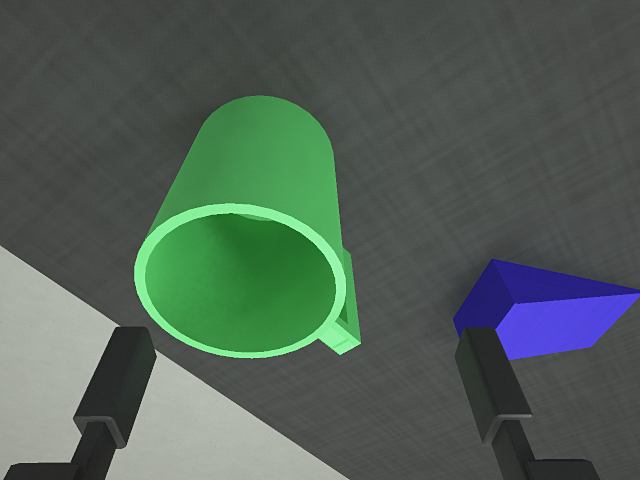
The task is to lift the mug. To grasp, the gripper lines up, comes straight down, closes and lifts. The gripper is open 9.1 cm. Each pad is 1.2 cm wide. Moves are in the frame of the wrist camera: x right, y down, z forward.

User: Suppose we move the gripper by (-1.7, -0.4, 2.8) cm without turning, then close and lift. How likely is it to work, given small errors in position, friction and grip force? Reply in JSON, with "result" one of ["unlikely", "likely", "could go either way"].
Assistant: {"result": "could go either way"}
